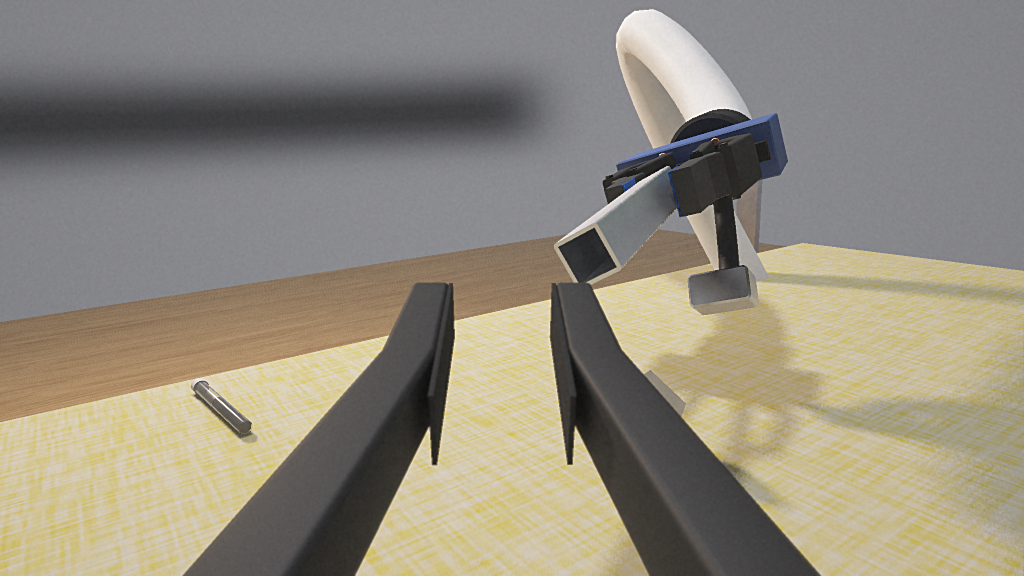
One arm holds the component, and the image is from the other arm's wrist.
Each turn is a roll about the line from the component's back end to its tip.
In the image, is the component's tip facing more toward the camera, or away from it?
Toward
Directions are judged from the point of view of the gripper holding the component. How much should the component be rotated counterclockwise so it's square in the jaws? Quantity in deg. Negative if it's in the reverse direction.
14
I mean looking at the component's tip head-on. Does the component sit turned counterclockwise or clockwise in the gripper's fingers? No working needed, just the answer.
Counterclockwise
